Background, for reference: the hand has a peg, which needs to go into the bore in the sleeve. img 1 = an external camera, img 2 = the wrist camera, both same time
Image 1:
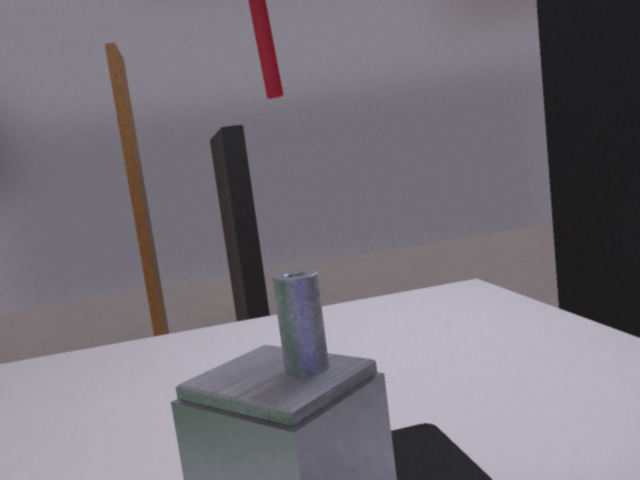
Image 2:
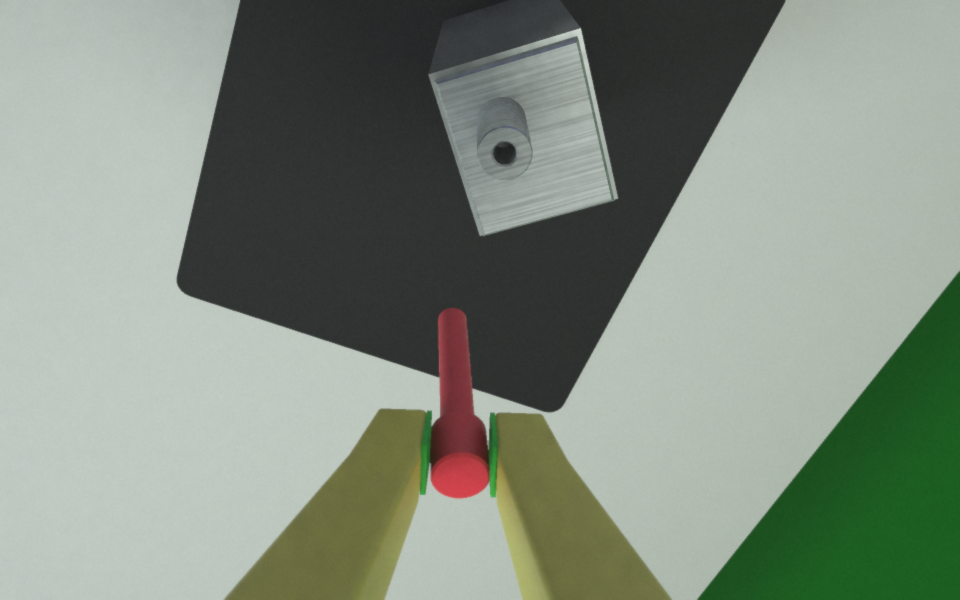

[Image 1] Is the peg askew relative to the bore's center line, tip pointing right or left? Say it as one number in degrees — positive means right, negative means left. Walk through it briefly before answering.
Tip at (275, 97)
30 mm back along its center line: (260, 21)
If it were straight, that would be at (265, 20)
The difference has a component of 4.4 px left
At about 2.53 px/mm, that's 4.4 / 2.53 = 1.7 mm
Its rear end leans asin(1.7 / 30) = 3° that way, so its tip points right
Final answer: 3

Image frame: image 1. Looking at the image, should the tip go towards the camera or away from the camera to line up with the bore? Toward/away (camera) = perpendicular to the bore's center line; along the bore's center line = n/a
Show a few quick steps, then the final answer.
Image 1: tip at (275, 97), bore at (294, 274)
Image 2: tip at (452, 319), bore at (504, 154)
Let g be the gap along the axis, d the offset away from image 1's camera, and s the offset to the right in image 1
s ≈ 1.8 mm
In image 1 it looks 71.5 mm out along the axis: 0.98 g + 0.19 d = 71.5
In image 2 it looks 37.8 mm out along the axis: 0.3 g + 0.75 d - 0.59 s = 37.8
Solving: g = 68.2 mm, d = 24.5 mm
Final answer: Towards
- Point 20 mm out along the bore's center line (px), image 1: (287, 222)
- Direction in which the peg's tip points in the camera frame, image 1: [0.18, 0.97, 0.16]
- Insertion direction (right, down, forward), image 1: [0.13, 0.98, 0.14]
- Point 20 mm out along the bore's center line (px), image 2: (506, 175)
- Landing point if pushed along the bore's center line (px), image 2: (459, 214)
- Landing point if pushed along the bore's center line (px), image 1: (297, 262)

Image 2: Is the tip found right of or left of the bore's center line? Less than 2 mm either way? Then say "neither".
Left

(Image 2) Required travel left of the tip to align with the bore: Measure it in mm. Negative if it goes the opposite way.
-14.5
